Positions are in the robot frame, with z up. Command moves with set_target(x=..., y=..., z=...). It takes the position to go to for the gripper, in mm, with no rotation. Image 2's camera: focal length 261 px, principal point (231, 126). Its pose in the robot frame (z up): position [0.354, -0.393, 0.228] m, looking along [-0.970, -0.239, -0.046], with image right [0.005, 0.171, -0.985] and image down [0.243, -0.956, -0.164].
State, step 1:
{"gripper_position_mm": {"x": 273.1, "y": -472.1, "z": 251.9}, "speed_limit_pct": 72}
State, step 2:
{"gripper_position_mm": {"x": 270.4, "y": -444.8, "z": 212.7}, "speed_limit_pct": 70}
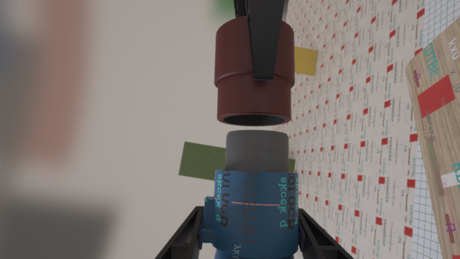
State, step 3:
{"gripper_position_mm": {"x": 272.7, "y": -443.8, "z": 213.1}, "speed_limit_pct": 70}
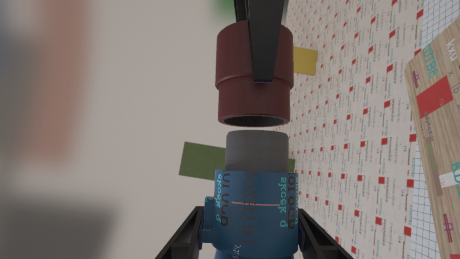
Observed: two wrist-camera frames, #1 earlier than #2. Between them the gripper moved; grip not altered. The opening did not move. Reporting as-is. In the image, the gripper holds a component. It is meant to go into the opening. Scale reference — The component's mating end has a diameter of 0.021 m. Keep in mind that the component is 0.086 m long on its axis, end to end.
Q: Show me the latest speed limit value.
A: 70%
